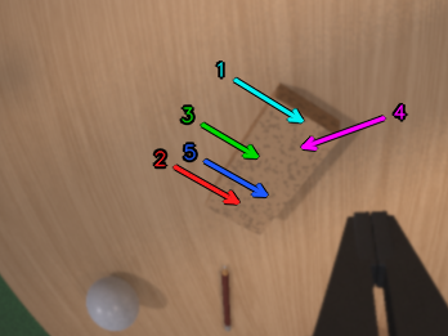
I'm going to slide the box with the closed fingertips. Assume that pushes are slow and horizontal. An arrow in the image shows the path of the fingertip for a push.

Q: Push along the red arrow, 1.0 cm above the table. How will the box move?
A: It slides, and turns counterclockwise by about 25° (seen from above).
